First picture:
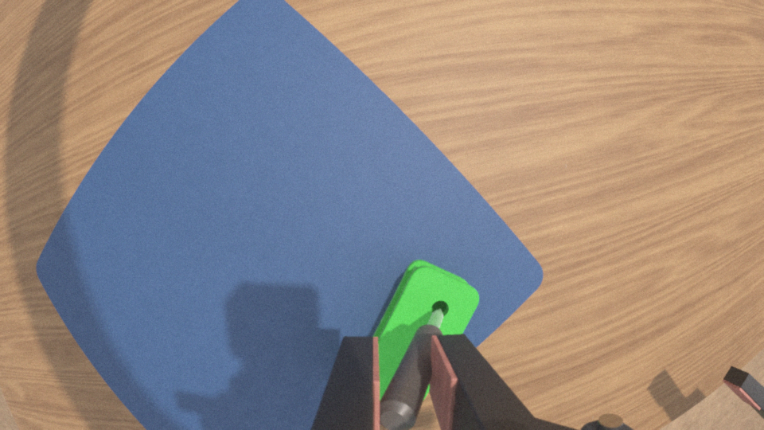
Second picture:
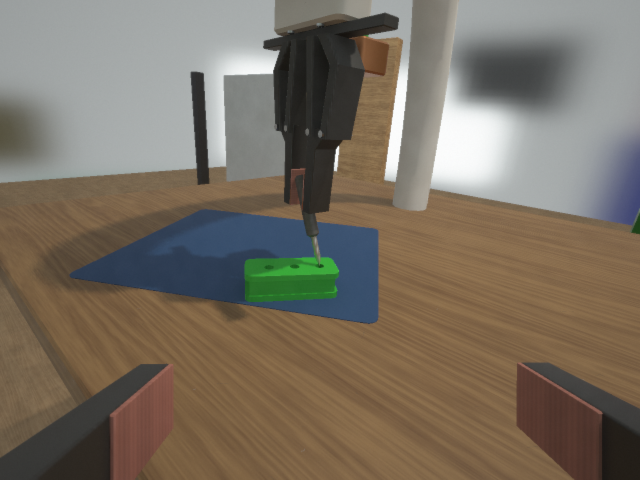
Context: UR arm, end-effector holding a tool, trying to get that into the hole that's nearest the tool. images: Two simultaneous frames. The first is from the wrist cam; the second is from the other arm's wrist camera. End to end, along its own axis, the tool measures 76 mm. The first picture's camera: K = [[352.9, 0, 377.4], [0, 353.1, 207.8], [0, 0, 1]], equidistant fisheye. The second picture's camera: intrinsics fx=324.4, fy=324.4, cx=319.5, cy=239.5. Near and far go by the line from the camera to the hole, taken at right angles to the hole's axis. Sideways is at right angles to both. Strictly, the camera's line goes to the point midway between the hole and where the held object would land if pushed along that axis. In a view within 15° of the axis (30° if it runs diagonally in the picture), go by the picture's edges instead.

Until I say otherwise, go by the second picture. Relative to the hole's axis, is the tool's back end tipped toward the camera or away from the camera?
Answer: Away

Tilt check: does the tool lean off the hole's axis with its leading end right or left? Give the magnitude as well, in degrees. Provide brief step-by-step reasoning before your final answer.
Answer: Leading end at x=319, y=265
50 mm back along its center line: x=307, y=206
If it were straight, that would be at x=323, y=207
The difference has a component of 16.9 px left
At about 1.26 px/mm, that's 16.9 / 1.26 = 13.4 mm
Its back end leans asin(13.4 / 50) = 16° that way, so its leading end points right
=> 16 degrees right
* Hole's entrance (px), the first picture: x=440, y=309
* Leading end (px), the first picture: x=440, y=309
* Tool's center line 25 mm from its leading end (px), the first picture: x=430, y=334
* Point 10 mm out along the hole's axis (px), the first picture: x=443, y=315
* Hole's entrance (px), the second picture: x=319, y=265
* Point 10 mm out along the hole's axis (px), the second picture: x=320, y=254
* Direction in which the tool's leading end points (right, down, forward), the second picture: [0.20, 0.96, 0.17]
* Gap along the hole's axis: 0.3 mm
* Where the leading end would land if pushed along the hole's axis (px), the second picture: x=319, y=265
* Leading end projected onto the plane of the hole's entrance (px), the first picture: x=440, y=309
